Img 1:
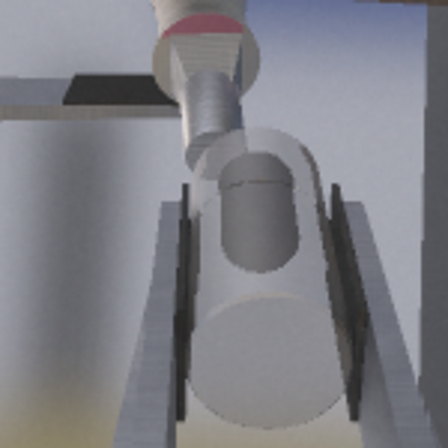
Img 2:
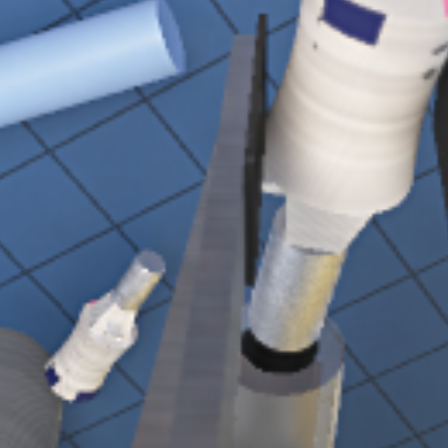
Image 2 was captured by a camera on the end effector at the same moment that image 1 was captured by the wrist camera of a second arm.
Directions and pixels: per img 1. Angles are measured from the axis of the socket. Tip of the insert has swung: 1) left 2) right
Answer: 2
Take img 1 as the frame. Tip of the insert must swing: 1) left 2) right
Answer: 1
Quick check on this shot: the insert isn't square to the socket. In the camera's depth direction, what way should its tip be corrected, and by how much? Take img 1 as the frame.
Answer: Toward the camera, 9°
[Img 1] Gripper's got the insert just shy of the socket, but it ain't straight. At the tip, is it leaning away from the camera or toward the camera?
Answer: Away
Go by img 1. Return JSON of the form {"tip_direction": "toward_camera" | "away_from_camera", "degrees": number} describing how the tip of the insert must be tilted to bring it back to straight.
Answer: {"tip_direction": "toward_camera", "degrees": 9}
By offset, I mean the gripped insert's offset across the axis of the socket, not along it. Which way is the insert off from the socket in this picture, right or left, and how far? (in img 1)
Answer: Left, 7.6 mm
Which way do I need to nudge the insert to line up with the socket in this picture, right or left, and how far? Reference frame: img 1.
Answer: Right, 7.6 mm
